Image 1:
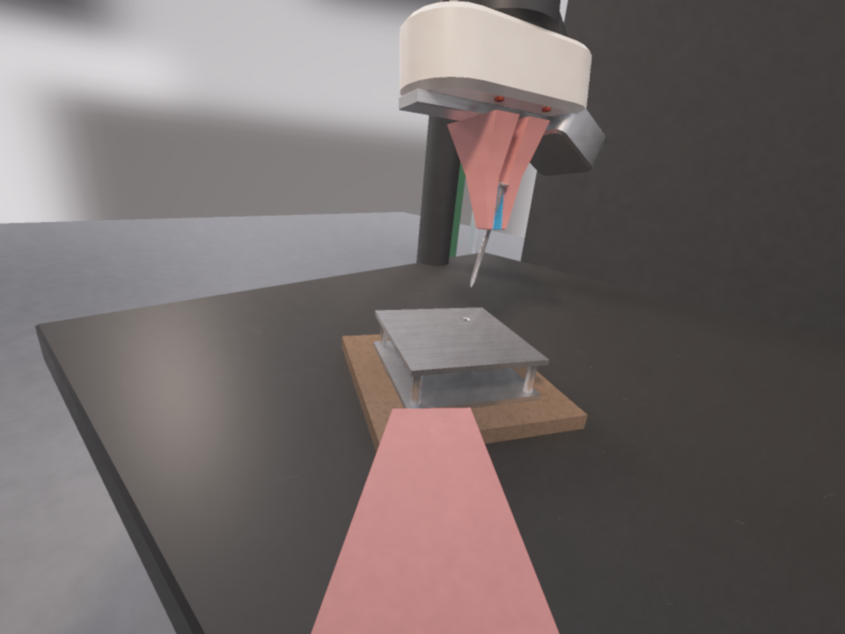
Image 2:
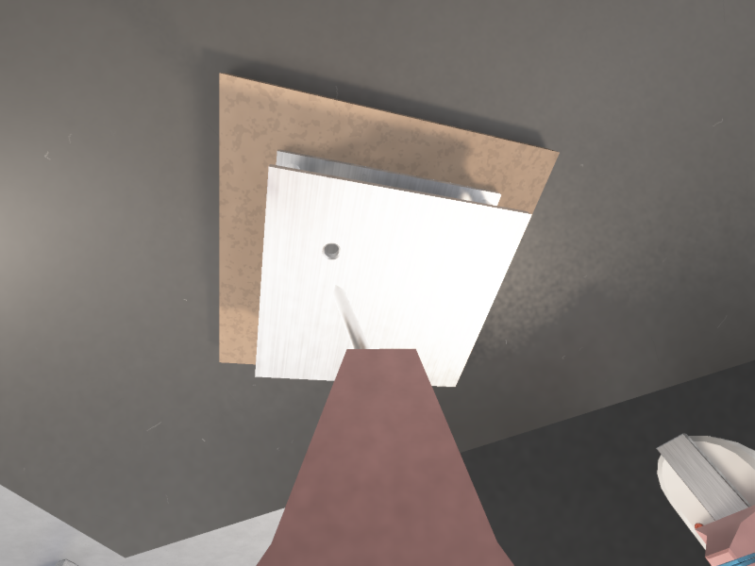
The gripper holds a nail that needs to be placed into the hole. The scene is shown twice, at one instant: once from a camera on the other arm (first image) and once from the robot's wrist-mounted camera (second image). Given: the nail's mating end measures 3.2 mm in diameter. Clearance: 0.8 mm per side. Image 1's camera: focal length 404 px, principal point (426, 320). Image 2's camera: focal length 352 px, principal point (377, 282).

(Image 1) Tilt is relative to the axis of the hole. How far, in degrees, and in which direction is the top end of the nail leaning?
8.7° to the right
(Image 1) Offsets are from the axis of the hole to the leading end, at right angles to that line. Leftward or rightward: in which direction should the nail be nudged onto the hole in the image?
Leftward
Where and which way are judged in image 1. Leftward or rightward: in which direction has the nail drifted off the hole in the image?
Rightward
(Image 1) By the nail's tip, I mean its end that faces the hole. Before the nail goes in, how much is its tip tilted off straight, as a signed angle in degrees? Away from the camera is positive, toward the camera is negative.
+3.4°
